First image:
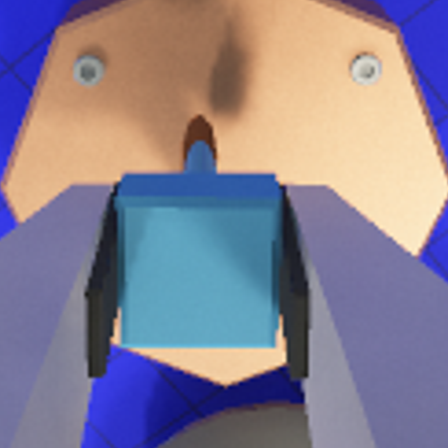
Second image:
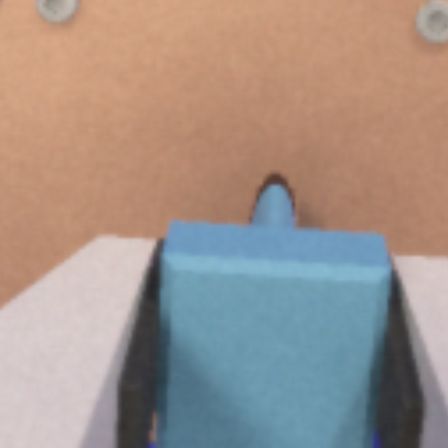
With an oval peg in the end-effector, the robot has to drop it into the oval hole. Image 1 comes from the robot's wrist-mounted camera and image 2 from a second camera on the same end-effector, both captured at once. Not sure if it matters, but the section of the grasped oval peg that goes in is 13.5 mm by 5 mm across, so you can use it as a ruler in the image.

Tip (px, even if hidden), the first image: [200, 182]
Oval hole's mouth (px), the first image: [199, 157]
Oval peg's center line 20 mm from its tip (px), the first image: [199, 231]
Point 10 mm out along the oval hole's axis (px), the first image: [198, 181]
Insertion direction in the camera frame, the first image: [0.02, -0.31, 0.95]
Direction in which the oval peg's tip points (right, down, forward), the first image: [0.02, -0.26, 0.97]
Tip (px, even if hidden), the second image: [271, 242]
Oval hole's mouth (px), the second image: [272, 233]
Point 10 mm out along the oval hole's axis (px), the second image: [273, 256]
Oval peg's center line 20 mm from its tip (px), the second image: [270, 309]
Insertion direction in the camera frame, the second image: [0.01, -0.21, 0.98]
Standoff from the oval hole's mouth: 8 mm
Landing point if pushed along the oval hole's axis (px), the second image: [271, 224]
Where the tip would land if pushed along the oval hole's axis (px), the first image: [200, 163]
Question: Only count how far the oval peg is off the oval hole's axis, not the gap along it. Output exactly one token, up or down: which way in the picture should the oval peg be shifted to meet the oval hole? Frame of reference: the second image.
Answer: down
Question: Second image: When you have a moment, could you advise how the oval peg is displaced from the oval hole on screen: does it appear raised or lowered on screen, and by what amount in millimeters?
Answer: Raised, 1 mm
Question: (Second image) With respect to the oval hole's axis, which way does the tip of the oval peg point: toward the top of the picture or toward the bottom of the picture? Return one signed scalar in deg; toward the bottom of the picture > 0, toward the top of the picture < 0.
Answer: -3
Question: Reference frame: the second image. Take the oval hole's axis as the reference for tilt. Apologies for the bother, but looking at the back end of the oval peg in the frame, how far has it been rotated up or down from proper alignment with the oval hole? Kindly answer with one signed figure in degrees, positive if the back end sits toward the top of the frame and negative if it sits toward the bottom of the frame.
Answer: -3°
